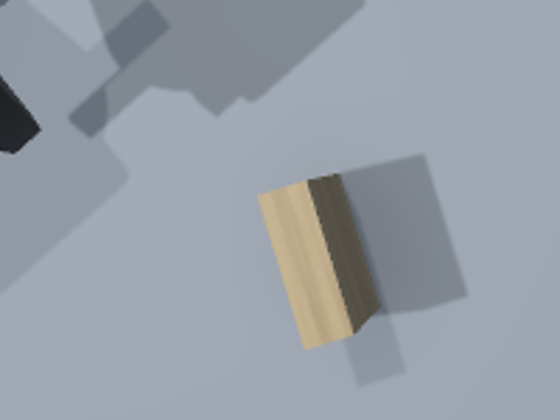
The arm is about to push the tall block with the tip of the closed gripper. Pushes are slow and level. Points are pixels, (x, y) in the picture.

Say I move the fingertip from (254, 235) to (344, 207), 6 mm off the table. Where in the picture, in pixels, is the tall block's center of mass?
(323, 255)

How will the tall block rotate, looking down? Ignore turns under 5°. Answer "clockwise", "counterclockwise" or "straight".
clockwise
